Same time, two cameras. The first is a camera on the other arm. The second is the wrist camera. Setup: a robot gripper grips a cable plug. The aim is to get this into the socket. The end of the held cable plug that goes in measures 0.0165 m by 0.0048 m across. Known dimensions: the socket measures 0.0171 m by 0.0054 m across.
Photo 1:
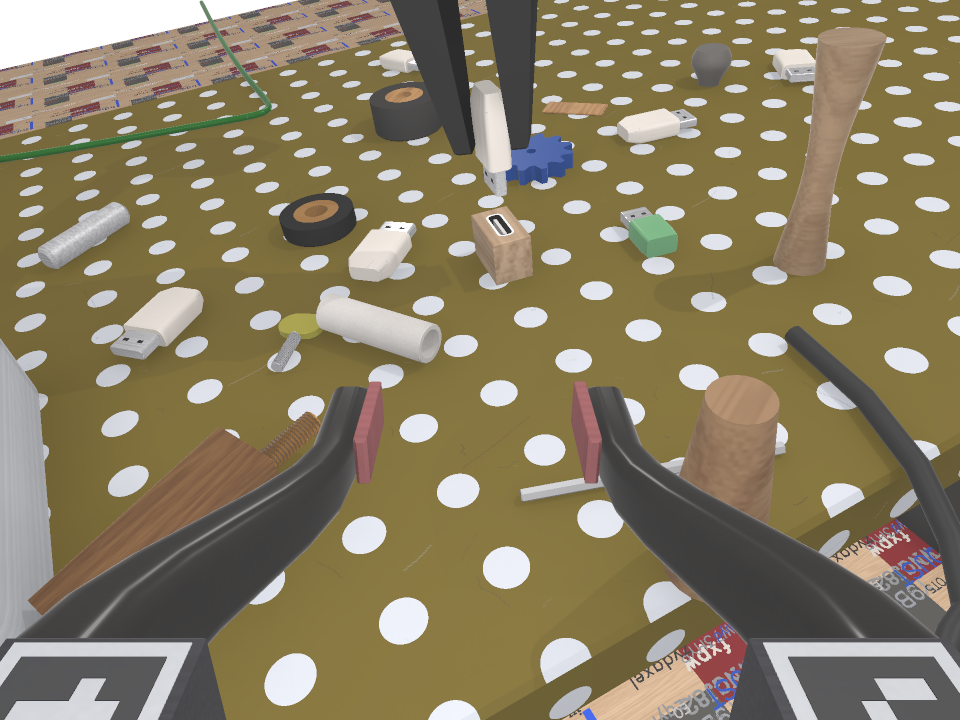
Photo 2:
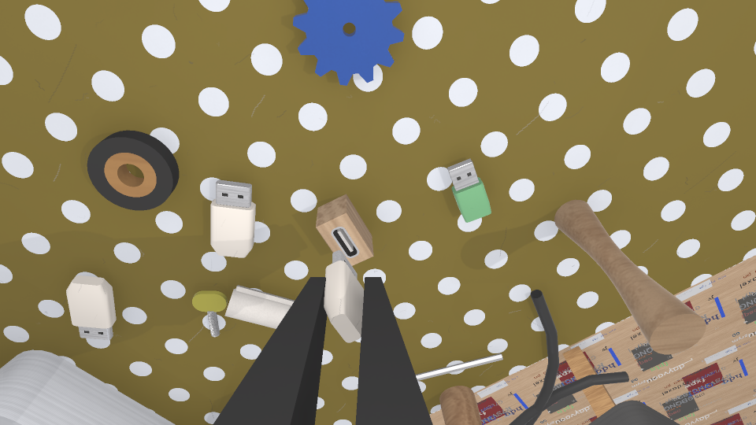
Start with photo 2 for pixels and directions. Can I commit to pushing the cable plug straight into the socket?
Yes. It's lined up and straight, so push it straight in.
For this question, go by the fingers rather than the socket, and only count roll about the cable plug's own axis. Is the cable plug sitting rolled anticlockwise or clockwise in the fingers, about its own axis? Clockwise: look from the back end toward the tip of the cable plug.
anticlockwise
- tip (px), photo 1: (495,187)
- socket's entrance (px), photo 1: (499,224)
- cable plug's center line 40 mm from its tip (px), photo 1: (487,88)
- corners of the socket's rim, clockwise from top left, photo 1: (487,217), (498,214), (513,232), (500,235)
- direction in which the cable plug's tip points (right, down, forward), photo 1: [0.10, 0.75, 0.65]
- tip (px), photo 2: (344,264)
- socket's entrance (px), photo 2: (345,242)
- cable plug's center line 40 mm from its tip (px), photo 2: (345,327)
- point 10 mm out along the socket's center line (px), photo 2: (345,254)
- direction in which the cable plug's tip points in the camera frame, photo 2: [-0.07, -0.49, 0.87]
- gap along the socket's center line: 17.3 mm
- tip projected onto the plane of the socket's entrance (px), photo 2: (344,243)
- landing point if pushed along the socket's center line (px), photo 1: (499,225)
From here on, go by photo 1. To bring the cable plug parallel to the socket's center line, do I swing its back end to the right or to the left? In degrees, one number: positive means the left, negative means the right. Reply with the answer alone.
0.6
